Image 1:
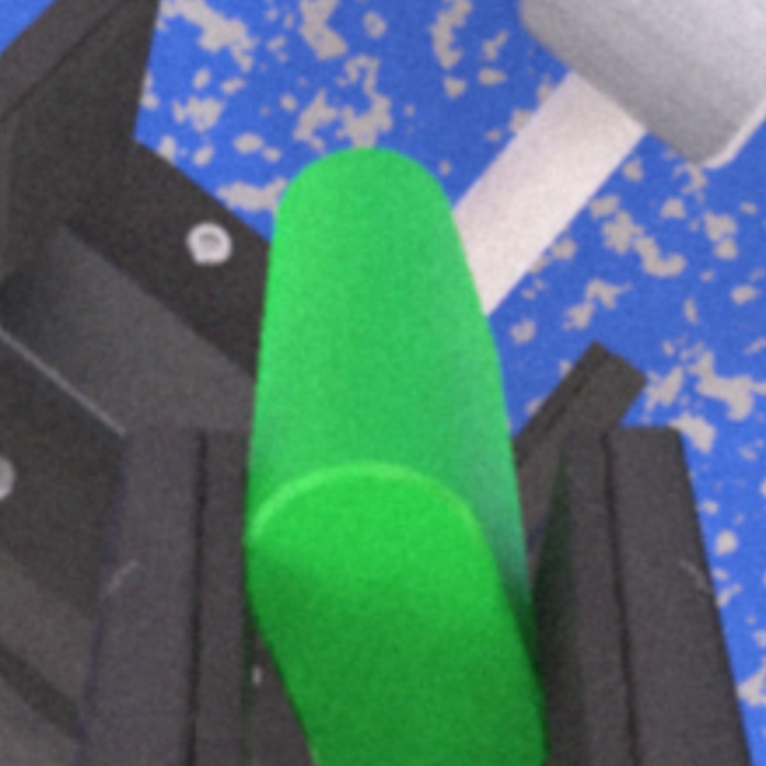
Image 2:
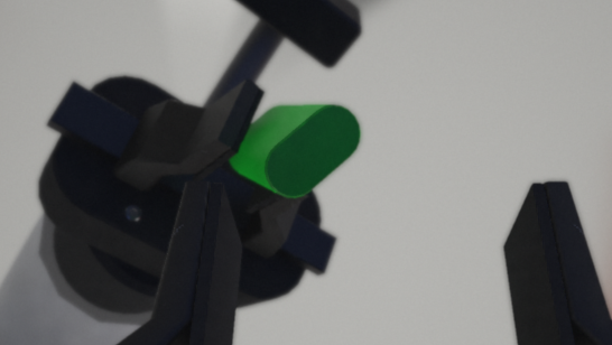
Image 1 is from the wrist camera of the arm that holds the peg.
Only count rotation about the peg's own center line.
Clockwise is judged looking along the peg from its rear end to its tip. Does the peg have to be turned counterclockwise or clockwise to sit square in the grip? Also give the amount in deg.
clockwise, 19°

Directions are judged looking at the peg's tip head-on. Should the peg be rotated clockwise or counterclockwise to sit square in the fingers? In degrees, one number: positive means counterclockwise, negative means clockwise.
19

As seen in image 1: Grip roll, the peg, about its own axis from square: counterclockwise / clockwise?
counterclockwise
